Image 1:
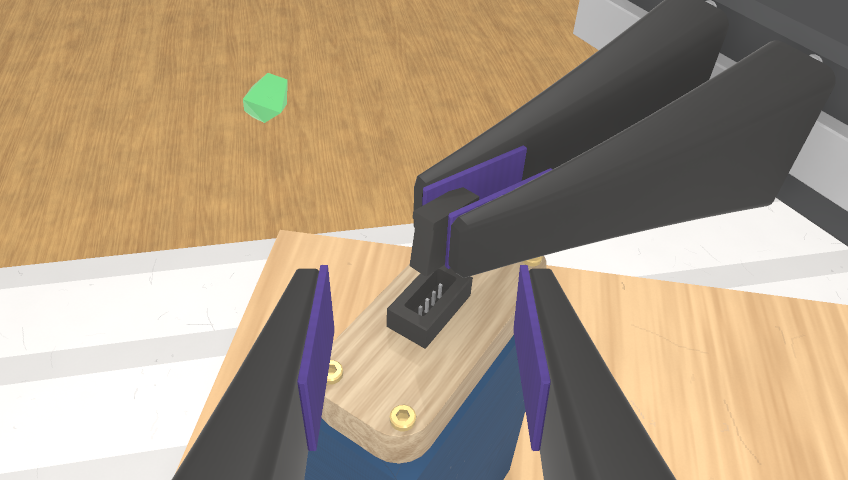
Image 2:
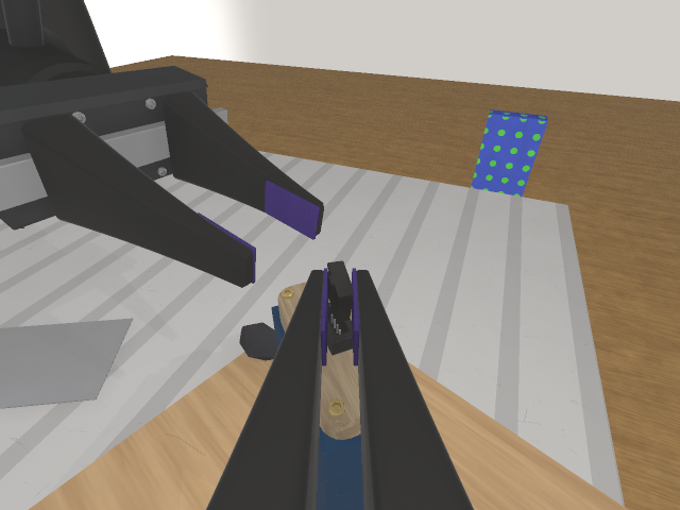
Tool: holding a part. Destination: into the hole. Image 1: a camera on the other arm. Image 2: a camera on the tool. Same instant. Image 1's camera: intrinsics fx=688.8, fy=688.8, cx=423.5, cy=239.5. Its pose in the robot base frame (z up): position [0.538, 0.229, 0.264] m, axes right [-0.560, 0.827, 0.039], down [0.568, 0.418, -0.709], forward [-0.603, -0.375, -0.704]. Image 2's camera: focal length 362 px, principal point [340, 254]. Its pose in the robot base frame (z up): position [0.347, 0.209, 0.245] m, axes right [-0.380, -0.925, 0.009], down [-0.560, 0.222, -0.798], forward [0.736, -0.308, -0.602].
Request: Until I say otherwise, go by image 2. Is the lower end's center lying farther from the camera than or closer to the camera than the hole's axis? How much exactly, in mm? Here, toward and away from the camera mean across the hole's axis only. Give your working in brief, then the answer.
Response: Image 2: lower end at [338, 305], hole at [335, 319]
Image 1: lower end at [437, 258], hole at [430, 291]
Let g be the gap along the axis, d the offset away from image 2's camera, and s the offset to the right in image 2
s ≈ 0.9 mm
In image 2 it looks 5.3 mm out along the axis: 0.68 g + 0.73 d = 5.3
In image 1 it looks 8.0 mm out along the axis: 0.66 g - 0.46 d + 0.6 s = 8.0
Solving: g = 9.9 mm, d = -2.0 mm
=> 2.0 mm closer

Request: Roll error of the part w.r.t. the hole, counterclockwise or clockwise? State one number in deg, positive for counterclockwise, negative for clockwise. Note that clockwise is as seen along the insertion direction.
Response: -8

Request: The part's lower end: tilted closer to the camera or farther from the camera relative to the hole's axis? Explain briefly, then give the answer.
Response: If it were straight, the part would be seen about 45° from end-on
It's seen about 37° from end-on
Its tail end leans 45 - 37 = 8° closer to the camera, so its lower end points farther from the camera
=> farther

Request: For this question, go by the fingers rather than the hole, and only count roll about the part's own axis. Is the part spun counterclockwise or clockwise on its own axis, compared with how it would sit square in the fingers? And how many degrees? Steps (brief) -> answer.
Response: Across its lower end, its midline runs from [331, 306] to [345, 304]
Square in the fingers, that would run from [331, 305] to [345, 306]
So it's rolled about 14° counterclockwise
=> 14° counterclockwise
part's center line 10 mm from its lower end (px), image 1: [443, 225]
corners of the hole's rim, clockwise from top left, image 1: [437, 268], [457, 278], [423, 316], [403, 305]
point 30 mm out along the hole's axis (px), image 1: [437, 201]
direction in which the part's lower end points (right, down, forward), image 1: [-0.12, 0.79, 0.60]
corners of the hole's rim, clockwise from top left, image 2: [322, 308], [335, 305], [350, 331], [336, 335]
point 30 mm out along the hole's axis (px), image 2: [336, 261]
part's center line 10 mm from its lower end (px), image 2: [339, 289]
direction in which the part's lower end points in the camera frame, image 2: [-0.07, 0.70, 0.71]
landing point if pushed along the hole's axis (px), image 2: [338, 323]
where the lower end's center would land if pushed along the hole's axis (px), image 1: [435, 286]

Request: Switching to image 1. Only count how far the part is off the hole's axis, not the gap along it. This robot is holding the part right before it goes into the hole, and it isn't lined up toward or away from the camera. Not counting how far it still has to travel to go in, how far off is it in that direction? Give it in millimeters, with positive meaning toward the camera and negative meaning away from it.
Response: -1.9 mm

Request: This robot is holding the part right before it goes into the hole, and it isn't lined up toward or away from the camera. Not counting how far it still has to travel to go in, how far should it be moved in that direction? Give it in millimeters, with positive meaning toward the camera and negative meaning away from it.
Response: +1.9 mm
